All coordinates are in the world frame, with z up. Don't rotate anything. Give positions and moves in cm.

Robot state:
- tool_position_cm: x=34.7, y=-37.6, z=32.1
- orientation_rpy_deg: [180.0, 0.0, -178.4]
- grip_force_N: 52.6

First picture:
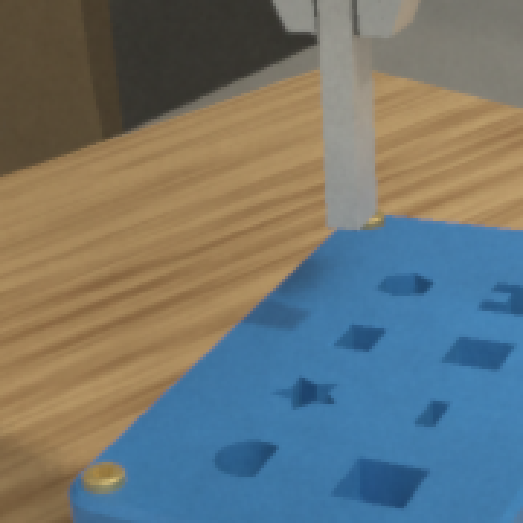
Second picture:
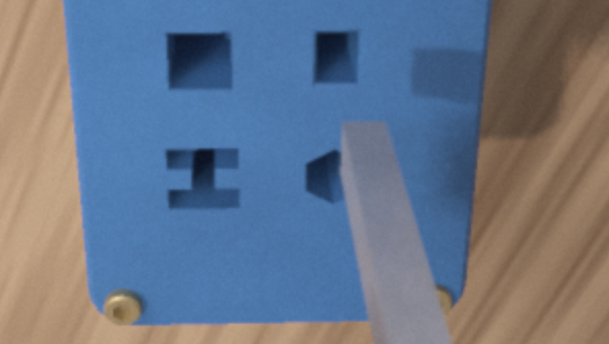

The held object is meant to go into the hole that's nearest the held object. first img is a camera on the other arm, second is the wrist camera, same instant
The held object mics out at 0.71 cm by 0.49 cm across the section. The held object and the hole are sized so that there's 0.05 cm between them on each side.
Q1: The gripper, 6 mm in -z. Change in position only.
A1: x=0.0, y=0.0, z=-0.6
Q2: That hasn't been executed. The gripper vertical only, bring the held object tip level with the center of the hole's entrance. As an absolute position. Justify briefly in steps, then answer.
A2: Now at x=34.7, y=-37.6, z=32.1
Move by x=0.0, y=0.0, z=-1.9
x: 34.7 + 0.0 = 34.7
y: -37.6 + 0.0 = -37.6
z: 32.1 - 1.9 = 30.2
Answer: x=34.7, y=-37.6, z=30.2
